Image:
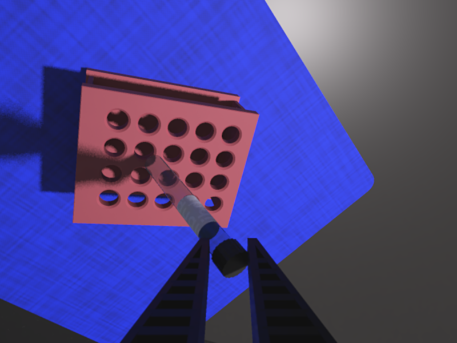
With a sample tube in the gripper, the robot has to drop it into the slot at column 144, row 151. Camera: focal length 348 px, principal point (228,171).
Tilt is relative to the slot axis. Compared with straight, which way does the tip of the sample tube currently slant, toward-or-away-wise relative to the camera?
Toward the camera
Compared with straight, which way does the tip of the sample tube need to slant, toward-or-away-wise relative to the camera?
Away from the camera
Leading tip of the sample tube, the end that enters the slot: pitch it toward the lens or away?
Away
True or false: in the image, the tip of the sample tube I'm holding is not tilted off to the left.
False
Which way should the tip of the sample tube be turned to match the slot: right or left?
Right
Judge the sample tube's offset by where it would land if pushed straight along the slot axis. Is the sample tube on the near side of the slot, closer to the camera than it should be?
No
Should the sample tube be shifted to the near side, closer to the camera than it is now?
Yes
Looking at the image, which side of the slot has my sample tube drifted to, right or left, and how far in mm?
Right, 4.2 mm
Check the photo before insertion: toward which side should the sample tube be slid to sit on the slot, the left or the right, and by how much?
The left, 4.2 mm
